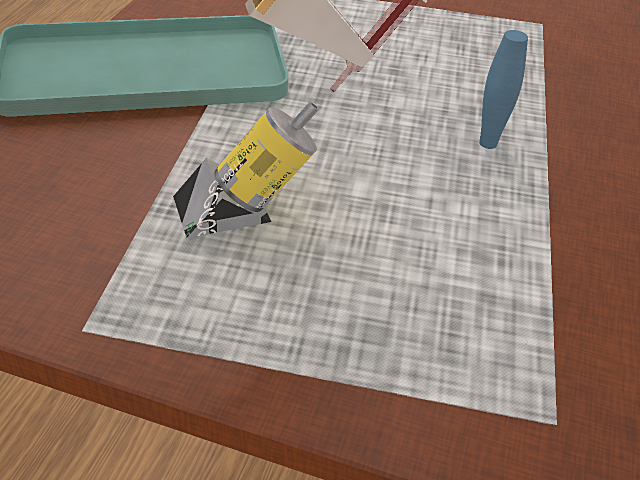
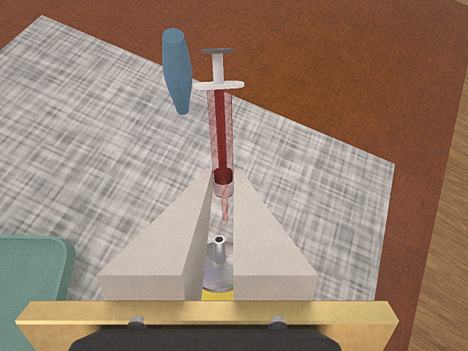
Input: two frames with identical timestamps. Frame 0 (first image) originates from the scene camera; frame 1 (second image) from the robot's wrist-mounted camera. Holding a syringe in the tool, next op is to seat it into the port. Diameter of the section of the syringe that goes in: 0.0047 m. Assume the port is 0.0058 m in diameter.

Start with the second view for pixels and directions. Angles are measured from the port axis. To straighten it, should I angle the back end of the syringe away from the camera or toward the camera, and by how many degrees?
Away from the camera, 1.7 degrees

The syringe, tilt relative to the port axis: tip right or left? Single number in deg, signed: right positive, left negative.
+1.2

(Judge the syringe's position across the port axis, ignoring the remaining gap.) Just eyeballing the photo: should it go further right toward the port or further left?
It should go further left.

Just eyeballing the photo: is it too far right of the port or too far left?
It's too far right.
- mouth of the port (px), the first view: (314, 105)
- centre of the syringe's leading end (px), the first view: (332, 90)
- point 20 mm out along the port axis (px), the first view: (332, 84)
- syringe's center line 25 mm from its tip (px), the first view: (355, 62)
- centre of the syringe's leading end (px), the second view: (225, 219)
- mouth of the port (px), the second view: (219, 239)
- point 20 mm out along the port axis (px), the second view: (218, 216)
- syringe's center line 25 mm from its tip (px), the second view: (223, 188)
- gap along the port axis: 17.7 mm
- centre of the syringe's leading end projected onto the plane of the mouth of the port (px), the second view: (225, 239)
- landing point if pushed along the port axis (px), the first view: (315, 108)

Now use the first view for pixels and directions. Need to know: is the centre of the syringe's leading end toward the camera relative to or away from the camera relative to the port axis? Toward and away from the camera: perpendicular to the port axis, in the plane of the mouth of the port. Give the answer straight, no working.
toward

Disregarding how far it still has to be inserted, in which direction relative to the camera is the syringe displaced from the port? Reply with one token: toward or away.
toward

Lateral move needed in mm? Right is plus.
-2.2 mm
